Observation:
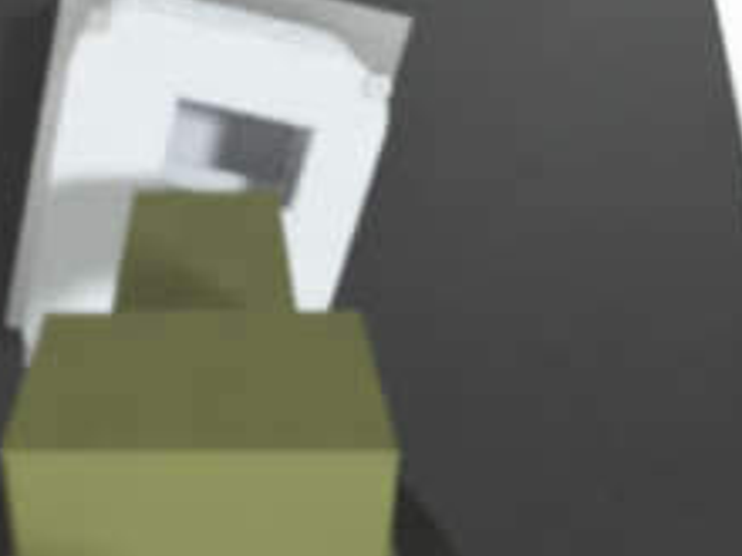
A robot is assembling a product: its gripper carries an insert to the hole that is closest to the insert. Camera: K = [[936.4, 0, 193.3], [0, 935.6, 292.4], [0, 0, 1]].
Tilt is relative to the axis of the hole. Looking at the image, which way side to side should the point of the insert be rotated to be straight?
Left
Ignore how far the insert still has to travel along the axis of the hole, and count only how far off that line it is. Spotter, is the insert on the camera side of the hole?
No
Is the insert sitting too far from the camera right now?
Yes
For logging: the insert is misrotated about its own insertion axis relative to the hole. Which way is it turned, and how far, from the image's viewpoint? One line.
counterclockwise 14.1 degrees
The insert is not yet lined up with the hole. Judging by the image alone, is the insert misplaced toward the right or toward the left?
Toward the left
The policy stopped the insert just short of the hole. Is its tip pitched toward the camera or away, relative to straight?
Its tip is pitched toward the camera.
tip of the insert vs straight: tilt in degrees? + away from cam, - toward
-4.2°
